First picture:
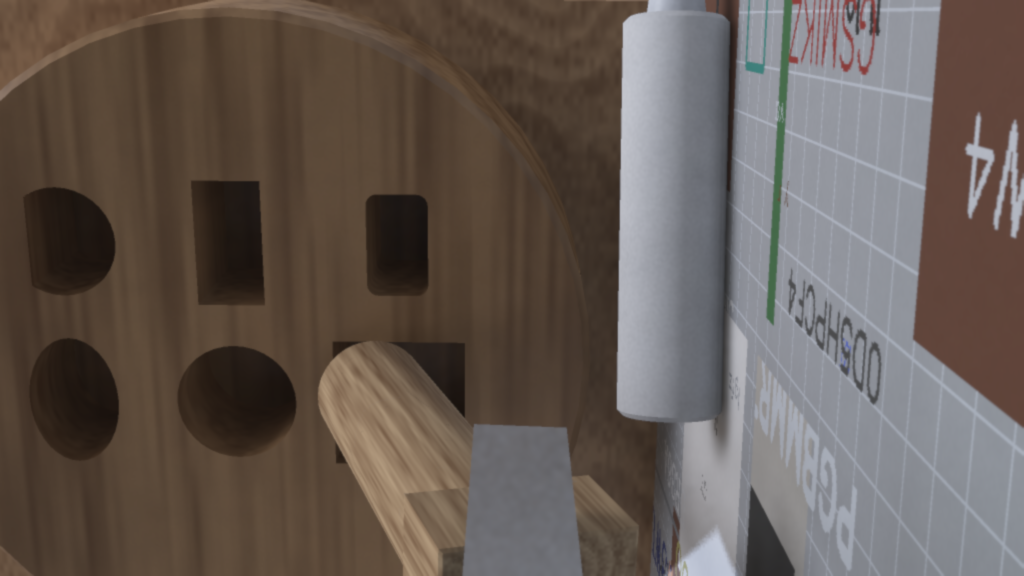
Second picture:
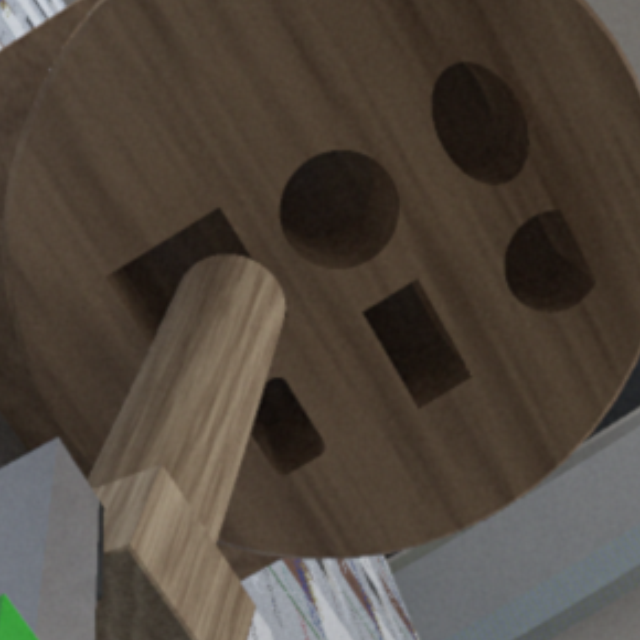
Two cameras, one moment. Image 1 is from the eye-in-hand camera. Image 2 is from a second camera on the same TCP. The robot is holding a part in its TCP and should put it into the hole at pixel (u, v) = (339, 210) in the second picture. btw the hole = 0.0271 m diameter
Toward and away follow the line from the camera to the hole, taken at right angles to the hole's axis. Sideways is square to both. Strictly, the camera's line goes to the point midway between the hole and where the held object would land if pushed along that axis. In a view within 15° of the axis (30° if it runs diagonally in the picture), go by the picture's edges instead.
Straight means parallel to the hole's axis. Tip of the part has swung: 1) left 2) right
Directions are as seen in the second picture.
2
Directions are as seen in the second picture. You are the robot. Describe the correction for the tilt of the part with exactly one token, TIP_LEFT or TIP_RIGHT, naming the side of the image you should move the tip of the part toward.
TIP_LEFT
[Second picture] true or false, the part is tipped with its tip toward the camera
true
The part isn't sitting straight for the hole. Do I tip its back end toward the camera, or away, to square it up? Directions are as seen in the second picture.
Toward
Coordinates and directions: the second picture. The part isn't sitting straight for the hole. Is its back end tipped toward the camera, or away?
Away
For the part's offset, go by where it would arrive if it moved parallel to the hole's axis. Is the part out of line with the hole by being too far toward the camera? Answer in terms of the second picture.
No
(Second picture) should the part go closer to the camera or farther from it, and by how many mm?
closer to the camera, 6.5 mm
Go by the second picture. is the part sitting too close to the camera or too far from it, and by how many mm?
too far from the camera, 6.5 mm
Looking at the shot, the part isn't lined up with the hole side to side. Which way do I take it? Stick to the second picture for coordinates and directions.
Right
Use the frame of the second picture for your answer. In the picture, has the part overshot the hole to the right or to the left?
It has overshot to the left.
